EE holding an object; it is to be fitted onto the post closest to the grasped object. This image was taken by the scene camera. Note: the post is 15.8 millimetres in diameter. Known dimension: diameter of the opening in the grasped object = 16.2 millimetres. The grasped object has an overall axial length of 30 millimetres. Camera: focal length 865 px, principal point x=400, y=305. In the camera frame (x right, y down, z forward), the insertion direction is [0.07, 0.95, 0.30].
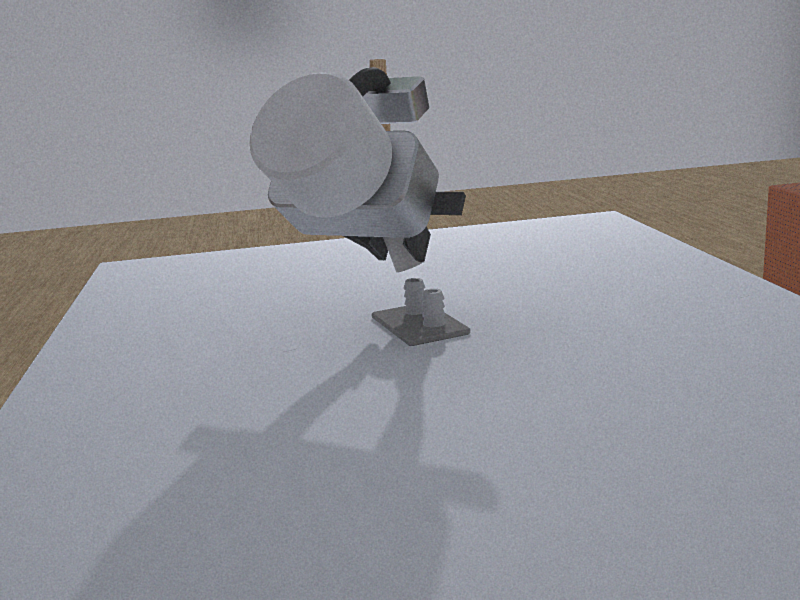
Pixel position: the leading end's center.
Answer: x=409, y=267

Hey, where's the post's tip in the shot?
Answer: x=413, y=280

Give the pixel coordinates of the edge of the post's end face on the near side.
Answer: x=414, y=282

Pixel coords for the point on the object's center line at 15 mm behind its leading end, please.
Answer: x=402, y=248

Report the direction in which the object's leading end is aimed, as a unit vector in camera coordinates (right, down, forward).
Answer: [0.35, 0.93, 0.14]

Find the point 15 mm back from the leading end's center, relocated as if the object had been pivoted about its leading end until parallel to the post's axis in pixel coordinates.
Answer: x=408, y=247

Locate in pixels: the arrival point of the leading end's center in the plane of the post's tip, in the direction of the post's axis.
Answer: x=410, y=277

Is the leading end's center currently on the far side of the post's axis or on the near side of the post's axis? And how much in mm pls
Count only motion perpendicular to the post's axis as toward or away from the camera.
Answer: Unclear from this view: probably between 0.0 mm and 11.0 mm to the far side. A closer look or another angle would help.

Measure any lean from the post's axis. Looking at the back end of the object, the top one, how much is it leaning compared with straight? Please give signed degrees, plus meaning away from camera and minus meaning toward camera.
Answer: +9°

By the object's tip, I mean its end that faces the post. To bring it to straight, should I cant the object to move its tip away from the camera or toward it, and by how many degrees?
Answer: Tip away from the camera, 9°

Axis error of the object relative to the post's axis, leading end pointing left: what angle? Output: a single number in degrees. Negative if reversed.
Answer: -17

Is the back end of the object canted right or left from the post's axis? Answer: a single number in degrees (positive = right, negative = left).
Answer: -17
